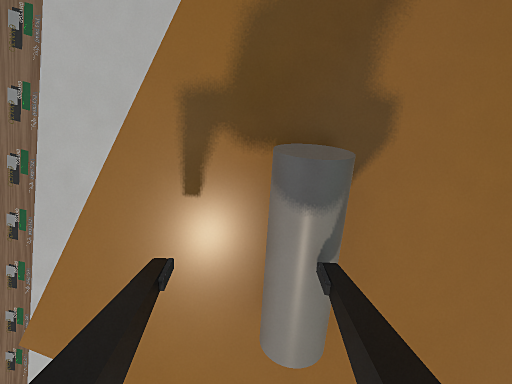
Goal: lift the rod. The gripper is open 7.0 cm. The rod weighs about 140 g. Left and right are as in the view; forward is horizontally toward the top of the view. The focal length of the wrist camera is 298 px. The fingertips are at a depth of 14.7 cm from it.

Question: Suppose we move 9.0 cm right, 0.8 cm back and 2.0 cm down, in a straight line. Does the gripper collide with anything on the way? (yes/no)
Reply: yes

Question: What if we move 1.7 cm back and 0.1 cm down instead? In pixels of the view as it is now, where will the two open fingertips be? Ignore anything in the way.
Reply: [177, 290] and [313, 293]

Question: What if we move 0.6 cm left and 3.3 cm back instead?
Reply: [168, 318] and [300, 321]
